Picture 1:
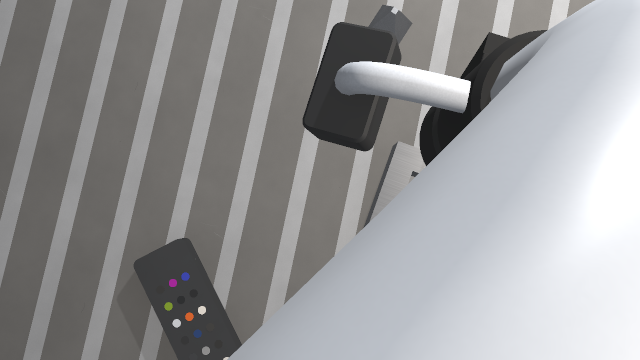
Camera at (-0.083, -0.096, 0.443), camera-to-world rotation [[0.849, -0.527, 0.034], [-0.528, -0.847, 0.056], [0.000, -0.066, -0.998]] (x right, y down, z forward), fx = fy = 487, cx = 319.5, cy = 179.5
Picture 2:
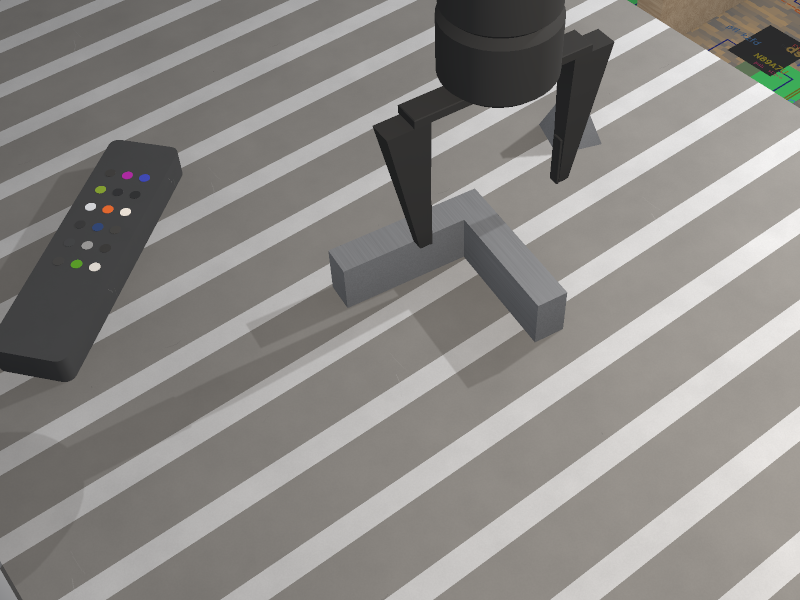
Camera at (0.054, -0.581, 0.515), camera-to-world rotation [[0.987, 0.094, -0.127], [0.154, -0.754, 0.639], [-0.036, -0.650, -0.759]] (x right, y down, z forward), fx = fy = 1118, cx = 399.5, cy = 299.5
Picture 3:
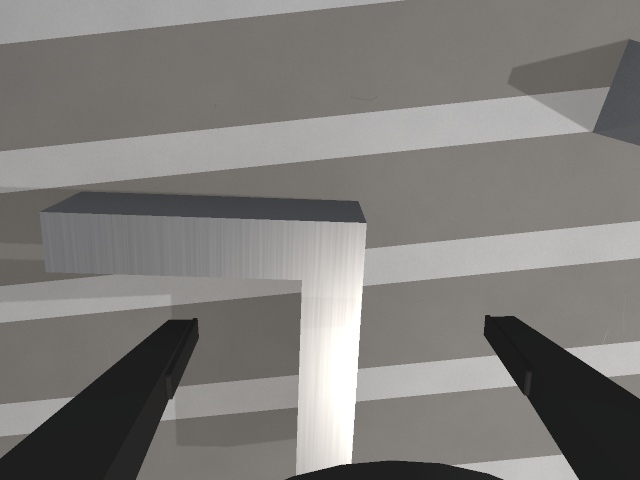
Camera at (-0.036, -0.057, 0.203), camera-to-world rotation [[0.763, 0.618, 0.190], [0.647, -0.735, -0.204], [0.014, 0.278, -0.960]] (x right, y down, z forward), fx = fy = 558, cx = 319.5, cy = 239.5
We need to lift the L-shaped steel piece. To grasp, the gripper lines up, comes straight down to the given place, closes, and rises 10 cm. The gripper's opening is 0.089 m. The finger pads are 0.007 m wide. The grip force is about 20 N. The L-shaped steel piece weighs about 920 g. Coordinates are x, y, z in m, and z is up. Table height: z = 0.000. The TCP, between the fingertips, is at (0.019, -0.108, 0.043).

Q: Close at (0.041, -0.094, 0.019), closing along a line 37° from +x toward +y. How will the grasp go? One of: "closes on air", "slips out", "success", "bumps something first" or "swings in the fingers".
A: success
